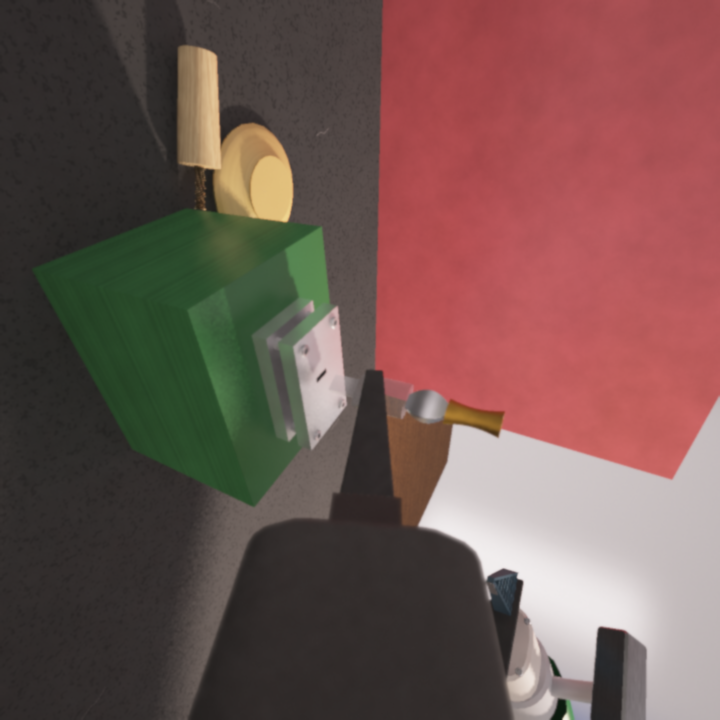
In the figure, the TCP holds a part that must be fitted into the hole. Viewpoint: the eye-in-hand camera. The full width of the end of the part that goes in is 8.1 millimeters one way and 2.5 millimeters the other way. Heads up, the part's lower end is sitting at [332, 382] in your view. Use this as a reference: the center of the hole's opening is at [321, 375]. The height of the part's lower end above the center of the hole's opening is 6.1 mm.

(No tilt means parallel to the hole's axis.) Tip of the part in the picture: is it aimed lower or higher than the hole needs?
lower
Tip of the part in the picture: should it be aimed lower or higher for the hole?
higher
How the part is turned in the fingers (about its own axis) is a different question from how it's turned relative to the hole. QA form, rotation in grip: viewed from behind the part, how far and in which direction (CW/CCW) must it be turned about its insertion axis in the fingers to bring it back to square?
30.2° CW
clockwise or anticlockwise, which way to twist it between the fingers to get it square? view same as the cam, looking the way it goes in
clockwise
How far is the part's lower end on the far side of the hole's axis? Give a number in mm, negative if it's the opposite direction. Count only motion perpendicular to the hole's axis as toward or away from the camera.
1
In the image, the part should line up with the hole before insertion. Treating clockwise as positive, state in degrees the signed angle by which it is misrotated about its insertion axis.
-21.9°
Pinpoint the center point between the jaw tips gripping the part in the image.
[373, 391]
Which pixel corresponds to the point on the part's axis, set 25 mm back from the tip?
[383, 395]
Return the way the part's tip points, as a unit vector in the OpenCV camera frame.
[-0.90, -0.19, 0.39]
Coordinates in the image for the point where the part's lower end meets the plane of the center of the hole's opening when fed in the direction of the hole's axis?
[321, 379]
